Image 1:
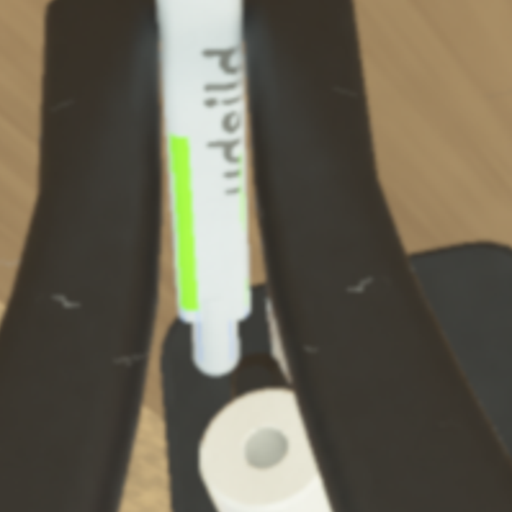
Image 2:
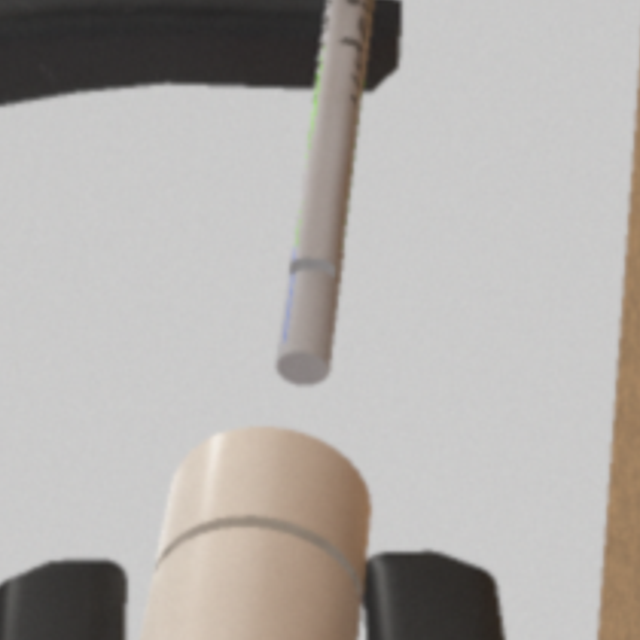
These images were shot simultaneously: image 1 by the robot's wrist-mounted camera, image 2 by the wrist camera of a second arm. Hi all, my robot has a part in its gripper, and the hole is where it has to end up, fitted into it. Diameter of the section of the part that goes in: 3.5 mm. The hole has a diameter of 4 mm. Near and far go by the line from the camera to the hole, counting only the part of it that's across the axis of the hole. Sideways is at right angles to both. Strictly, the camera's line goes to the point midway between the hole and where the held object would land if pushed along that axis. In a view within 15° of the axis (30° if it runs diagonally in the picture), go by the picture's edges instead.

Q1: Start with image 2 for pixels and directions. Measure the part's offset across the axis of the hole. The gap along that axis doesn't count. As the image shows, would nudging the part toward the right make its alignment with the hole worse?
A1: Yes

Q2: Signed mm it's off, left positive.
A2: -0.7 mm

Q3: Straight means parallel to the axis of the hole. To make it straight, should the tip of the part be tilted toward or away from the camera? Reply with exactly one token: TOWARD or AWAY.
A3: TOWARD

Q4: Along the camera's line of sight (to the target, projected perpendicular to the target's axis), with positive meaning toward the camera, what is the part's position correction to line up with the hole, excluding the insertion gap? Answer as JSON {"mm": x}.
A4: {"mm": 0.9}

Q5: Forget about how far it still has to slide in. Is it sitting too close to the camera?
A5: No
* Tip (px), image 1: (216, 356)
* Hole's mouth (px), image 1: (265, 447)
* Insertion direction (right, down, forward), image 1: [0.23, 0.69, 0.69]
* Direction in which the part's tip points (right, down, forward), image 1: [0.01, 0.72, 0.69]
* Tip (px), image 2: (302, 369)
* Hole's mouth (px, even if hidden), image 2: (271, 500)
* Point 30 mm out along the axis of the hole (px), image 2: (315, 212)
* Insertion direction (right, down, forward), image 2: [-0.10, 0.68, -0.73]
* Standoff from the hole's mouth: 13.7 mm
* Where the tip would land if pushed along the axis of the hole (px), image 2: (281, 512)
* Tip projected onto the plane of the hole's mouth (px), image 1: (254, 443)

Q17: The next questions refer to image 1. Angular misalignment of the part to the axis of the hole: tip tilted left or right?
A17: Left

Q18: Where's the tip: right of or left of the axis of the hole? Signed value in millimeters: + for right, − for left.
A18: -0.7

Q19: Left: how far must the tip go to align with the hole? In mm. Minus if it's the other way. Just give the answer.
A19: -0.7
